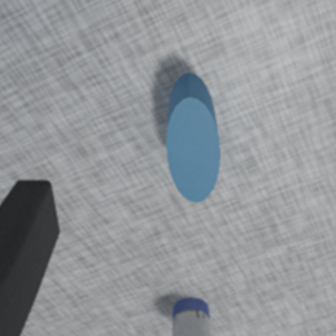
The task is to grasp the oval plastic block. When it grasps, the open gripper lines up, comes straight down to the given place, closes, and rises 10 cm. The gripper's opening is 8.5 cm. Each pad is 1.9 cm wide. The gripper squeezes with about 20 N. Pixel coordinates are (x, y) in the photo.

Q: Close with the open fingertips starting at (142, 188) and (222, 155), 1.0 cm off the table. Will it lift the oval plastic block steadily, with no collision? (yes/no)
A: no
